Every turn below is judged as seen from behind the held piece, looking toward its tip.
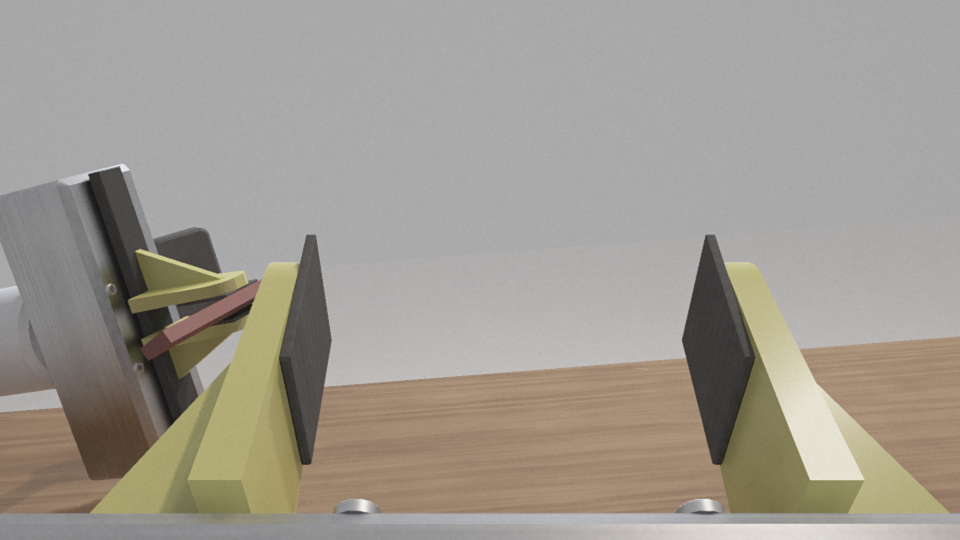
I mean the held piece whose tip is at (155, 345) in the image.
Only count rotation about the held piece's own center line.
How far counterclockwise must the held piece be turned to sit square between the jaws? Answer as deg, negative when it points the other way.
22

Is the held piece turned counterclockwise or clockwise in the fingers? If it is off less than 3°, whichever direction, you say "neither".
clockwise
